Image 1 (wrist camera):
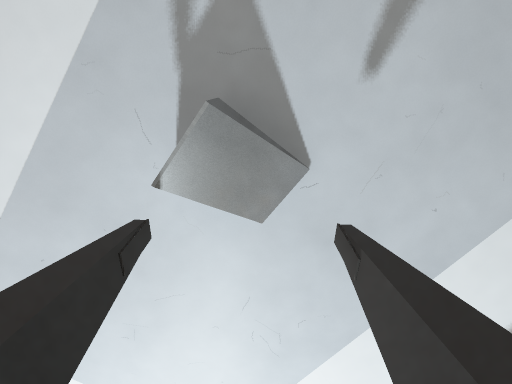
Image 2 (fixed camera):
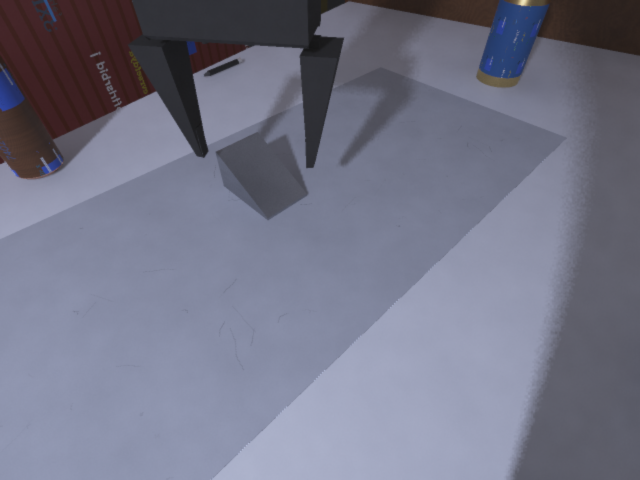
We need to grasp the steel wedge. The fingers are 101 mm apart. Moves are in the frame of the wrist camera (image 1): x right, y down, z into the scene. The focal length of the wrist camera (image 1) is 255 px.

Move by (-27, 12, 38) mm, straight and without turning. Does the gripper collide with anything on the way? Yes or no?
No

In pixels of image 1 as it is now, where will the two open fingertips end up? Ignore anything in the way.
(134, 238) and (280, 241)

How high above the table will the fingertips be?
25 mm

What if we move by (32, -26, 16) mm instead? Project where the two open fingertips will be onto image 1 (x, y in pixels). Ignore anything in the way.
(213, 181) and (378, 185)

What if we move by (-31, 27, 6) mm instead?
(101, 275) and (278, 278)

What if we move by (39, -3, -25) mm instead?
(215, 228) and (440, 233)

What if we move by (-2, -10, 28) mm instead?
(165, 207) and (319, 211)
